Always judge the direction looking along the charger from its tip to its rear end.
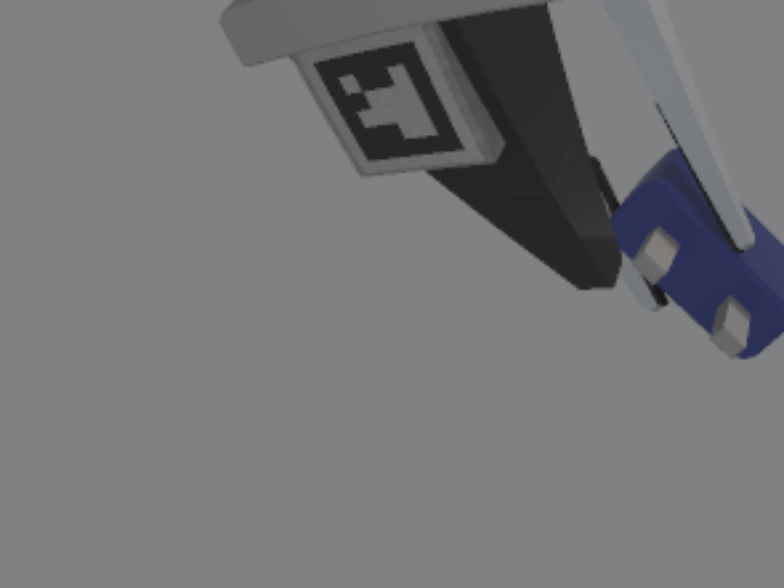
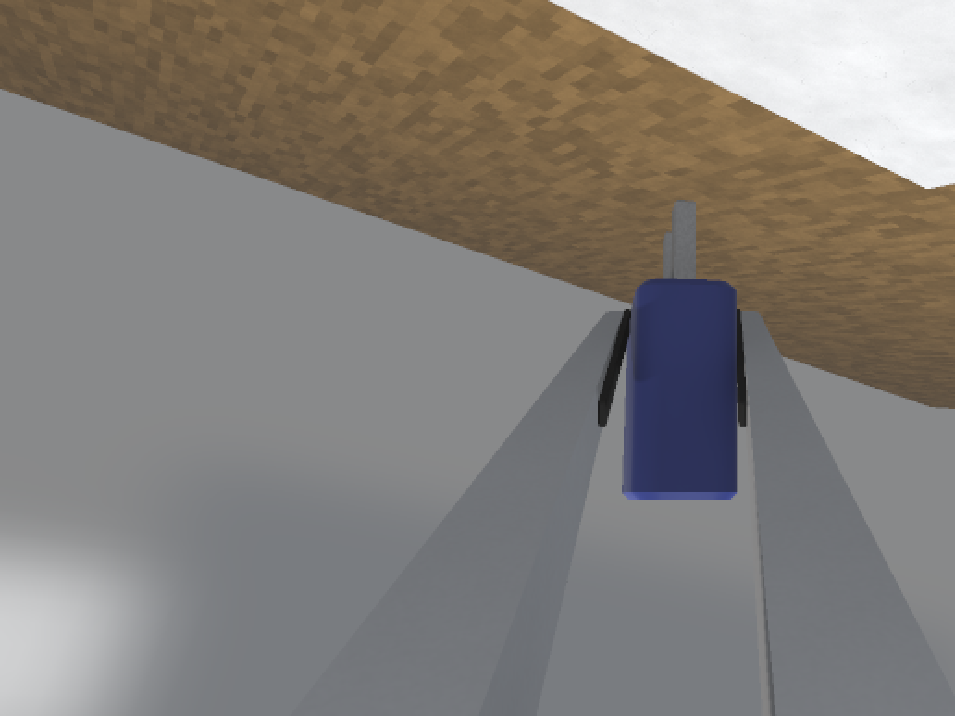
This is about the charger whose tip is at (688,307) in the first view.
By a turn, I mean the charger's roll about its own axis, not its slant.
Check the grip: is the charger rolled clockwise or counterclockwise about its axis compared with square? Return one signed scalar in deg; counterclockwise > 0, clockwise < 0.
7.9
